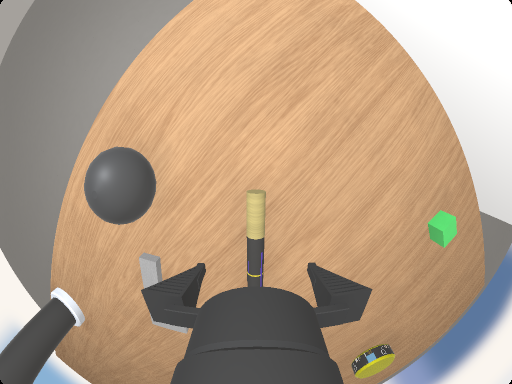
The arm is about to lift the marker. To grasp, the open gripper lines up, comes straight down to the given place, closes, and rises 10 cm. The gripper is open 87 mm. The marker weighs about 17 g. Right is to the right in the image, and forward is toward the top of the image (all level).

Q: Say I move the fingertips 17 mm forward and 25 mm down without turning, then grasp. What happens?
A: It's held firmly, and lifts cleanly.

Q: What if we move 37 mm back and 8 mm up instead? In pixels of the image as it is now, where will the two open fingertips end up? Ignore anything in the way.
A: (208, 303) and (304, 303)

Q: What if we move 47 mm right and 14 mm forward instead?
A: (260, 254) and (358, 248)

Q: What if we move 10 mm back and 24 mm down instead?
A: (212, 261) and (300, 261)
